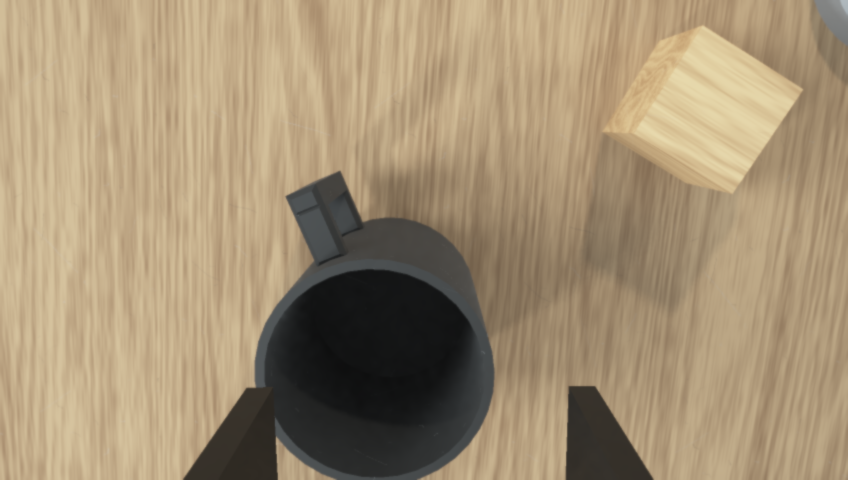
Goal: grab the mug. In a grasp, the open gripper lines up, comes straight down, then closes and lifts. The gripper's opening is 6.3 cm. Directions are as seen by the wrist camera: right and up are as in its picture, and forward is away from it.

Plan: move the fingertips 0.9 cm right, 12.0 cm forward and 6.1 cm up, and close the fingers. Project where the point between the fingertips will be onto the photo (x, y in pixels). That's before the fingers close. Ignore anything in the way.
[444, 194]

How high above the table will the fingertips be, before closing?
5.3 cm

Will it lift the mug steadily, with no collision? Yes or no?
No
